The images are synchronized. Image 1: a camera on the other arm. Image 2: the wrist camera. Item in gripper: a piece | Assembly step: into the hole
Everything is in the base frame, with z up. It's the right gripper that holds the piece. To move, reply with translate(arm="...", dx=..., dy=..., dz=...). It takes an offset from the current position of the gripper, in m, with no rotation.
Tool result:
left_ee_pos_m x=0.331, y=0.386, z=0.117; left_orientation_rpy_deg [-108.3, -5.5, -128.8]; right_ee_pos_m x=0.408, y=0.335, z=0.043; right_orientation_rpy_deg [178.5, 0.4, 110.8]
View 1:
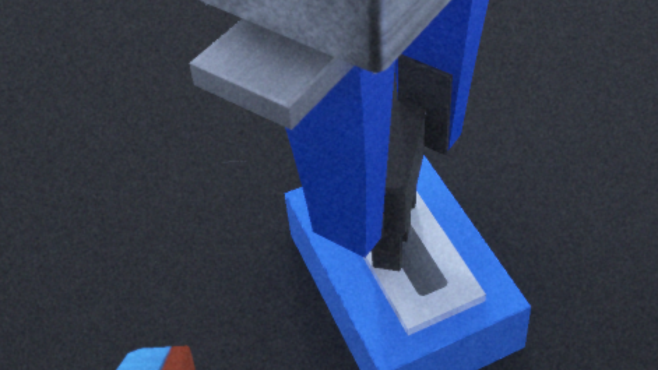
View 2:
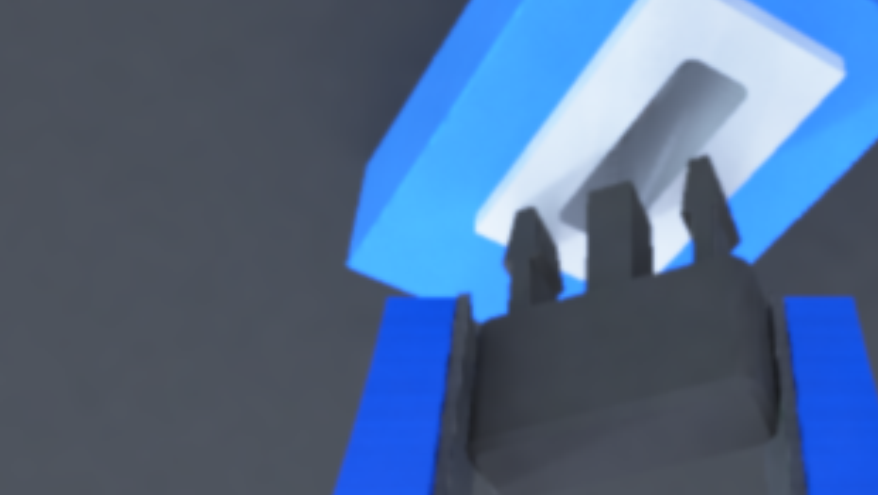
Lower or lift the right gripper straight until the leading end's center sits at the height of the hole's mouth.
translate(arm="right", dx=0.000, dy=0.000, dz=0.000)
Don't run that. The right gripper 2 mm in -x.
translate(arm="right", dx=-0.002, dy=0.000, dz=0.000)
